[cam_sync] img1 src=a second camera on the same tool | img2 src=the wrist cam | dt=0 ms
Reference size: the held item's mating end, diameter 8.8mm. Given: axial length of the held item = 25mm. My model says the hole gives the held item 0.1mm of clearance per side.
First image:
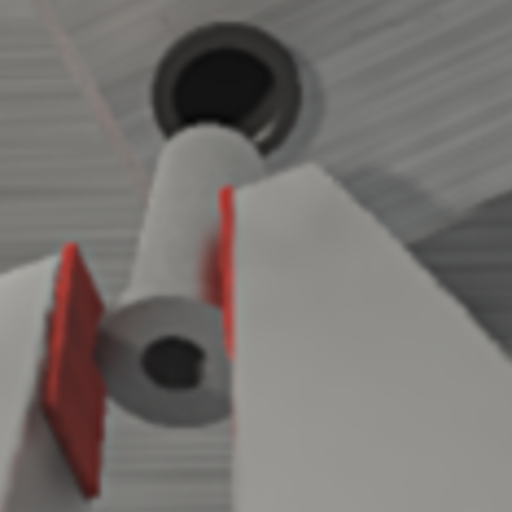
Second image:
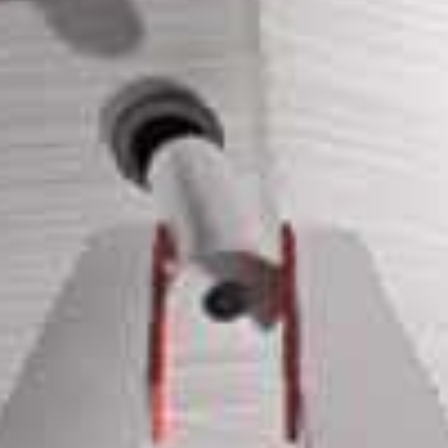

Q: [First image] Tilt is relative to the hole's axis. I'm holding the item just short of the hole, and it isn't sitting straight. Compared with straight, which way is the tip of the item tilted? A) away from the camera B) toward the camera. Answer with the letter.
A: B

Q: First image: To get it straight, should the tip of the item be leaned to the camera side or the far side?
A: Lean it 6° to the far side.

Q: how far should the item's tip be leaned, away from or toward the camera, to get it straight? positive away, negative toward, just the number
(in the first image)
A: +6°

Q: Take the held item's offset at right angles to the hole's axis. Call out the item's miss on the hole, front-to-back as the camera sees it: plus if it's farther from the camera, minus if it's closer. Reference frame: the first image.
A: +3 mm

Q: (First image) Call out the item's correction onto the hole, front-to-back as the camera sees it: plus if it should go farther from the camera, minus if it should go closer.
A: -3 mm

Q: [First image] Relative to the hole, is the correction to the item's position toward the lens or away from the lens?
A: Toward the lens

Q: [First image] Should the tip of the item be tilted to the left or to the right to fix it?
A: The tip should be tilted to the left.

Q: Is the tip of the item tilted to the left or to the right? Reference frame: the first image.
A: The tip is tilted to the right.

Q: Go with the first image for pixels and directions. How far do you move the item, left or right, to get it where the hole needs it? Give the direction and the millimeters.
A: 2 mm right

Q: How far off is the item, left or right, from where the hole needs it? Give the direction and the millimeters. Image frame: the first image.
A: 2 mm left

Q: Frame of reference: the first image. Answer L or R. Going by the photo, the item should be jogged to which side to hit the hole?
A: R
